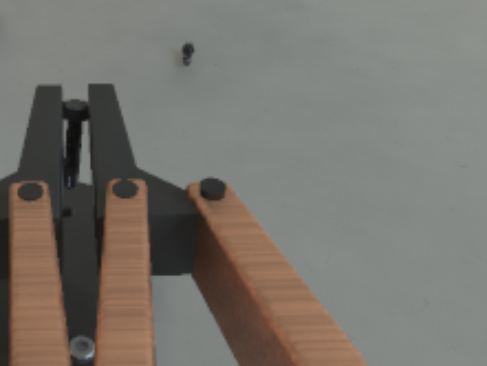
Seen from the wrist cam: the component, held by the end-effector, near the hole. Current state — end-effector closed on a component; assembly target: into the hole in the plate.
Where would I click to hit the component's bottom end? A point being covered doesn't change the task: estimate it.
[70, 185]

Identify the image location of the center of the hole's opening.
[64, 211]

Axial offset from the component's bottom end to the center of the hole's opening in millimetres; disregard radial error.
14.4 mm

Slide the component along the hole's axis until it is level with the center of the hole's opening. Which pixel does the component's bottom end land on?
[68, 231]

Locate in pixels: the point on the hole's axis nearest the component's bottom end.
[66, 167]

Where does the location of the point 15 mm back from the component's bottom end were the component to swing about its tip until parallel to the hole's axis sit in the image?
[72, 133]

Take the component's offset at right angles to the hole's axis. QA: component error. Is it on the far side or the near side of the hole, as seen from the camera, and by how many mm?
Near side, 8.2 mm

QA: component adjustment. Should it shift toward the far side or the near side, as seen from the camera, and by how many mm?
Far side, 8.2 mm

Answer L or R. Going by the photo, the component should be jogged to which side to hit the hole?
L

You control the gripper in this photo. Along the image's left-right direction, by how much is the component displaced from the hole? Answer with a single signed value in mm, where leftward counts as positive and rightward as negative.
-1.2 mm

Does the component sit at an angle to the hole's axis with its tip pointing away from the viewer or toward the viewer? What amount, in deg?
7° toward
